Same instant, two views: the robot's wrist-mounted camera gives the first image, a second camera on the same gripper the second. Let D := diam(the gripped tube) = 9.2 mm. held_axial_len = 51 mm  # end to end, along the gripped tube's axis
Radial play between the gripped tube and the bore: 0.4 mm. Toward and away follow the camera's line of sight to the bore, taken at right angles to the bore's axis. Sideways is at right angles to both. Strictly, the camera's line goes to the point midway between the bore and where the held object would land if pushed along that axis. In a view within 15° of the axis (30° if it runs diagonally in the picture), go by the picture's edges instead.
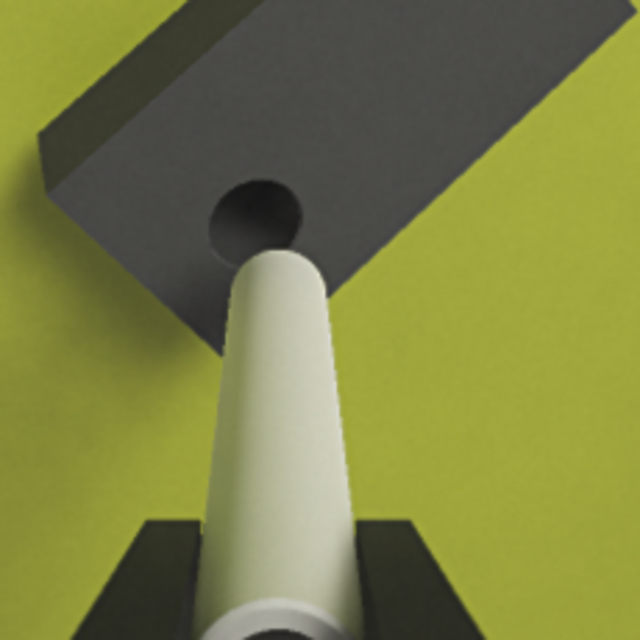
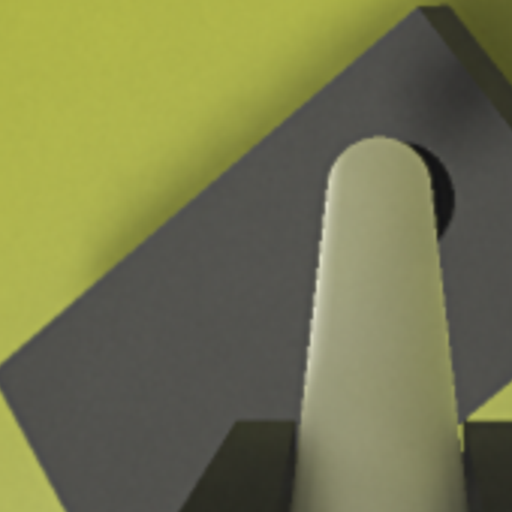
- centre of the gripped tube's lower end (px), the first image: [278, 297]
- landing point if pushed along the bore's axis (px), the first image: [252, 244]
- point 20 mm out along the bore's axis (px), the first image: [314, 340]
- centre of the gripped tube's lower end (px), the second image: [379, 188]

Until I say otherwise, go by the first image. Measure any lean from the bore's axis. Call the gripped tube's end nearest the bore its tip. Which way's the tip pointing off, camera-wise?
Away from the camera.

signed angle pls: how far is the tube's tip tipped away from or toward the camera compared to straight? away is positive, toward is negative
+17.9°

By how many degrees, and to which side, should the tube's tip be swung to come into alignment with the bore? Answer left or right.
9.4 degrees, left

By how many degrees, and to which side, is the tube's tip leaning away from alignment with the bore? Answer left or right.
9.4 degrees, right
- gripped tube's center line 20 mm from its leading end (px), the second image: [379, 298]
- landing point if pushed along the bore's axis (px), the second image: [407, 172]
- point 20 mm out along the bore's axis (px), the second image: [340, 238]
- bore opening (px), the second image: [404, 196]

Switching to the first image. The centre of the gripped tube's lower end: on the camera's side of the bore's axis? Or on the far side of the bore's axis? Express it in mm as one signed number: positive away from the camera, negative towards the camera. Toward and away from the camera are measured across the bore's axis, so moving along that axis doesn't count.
2
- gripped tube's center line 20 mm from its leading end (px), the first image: [278, 397]
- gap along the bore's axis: 10 mm
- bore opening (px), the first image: [255, 225]

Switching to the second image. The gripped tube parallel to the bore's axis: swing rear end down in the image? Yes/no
no

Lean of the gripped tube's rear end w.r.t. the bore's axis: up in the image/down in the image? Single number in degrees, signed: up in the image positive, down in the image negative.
-12.3
